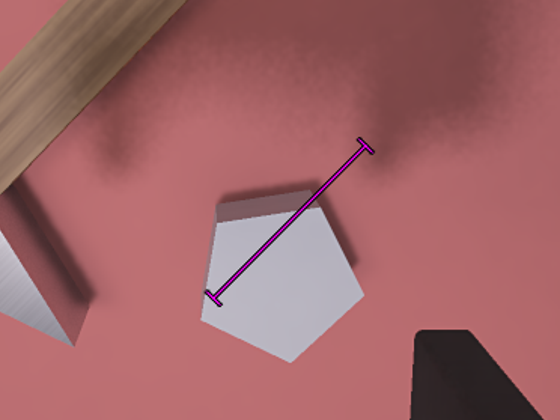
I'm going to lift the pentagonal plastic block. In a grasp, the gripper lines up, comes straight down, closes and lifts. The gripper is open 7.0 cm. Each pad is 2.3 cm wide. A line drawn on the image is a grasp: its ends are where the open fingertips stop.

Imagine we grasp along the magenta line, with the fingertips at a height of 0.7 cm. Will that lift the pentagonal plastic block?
No.
